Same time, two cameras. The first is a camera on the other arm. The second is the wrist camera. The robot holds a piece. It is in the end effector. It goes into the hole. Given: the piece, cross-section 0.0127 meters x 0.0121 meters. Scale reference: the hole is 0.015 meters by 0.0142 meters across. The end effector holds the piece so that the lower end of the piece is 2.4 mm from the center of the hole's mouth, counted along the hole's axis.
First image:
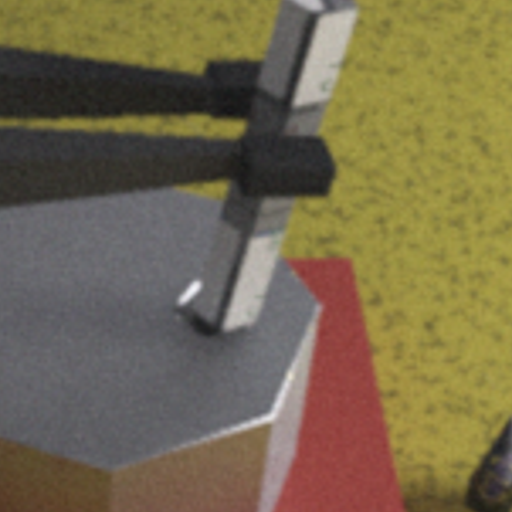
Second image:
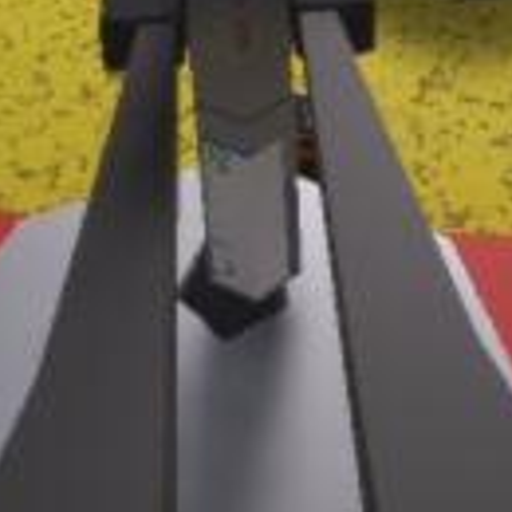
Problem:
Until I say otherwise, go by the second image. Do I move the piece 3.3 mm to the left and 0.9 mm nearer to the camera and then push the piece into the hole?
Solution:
Not yet. Tilt the piece's upper end 8° nearer to the camera, pivoting on its bottom. Turn it 10° clockwise, as seen from its upper end. Then make that move, and slide it straight in.
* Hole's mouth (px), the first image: [213, 309]
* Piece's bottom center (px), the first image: [223, 310]
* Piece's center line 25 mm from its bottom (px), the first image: [253, 215]
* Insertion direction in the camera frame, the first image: [0.00, 0.67, 0.74]
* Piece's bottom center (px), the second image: [254, 263]
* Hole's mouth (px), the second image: [233, 283]
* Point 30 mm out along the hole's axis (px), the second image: [214, 134]
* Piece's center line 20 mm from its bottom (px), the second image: [246, 149]
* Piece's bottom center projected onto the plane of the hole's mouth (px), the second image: [256, 274]
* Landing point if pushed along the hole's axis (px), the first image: [222, 319]
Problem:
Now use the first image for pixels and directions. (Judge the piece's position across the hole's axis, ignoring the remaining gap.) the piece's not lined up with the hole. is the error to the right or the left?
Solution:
to the right
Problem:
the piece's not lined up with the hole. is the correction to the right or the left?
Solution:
to the left
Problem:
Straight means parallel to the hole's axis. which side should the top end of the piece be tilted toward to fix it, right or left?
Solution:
left
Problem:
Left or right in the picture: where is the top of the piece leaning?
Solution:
Right
